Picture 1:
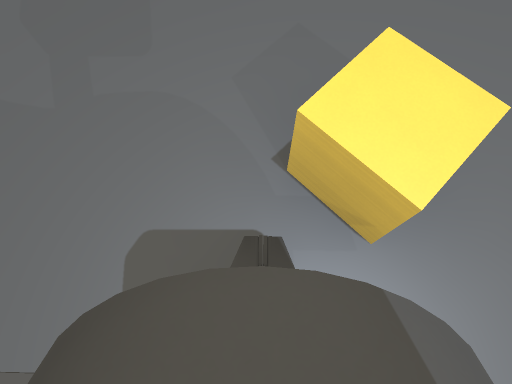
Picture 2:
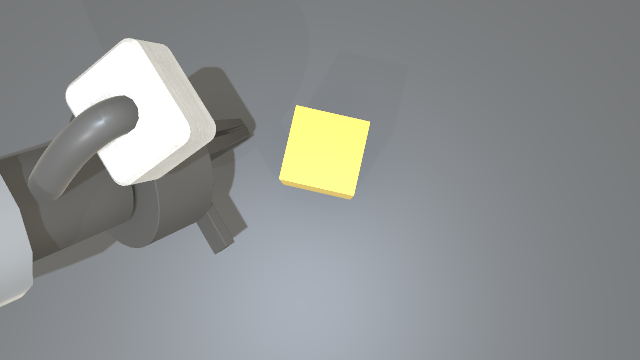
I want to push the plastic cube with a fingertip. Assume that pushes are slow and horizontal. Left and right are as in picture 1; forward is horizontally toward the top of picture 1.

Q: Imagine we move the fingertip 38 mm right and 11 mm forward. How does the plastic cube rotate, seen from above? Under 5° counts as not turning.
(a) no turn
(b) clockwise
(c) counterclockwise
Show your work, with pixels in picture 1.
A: The push goes from (262, 242) to (380, 209).
In picture 1, it goes mostly right.
The center of mass is at (379, 144). Projected to the push's height, it's at (373, 153).
The push's line passes below the center of mass.
Pushing right, below the center of mass, turns it counterclockwise.
Answer: c
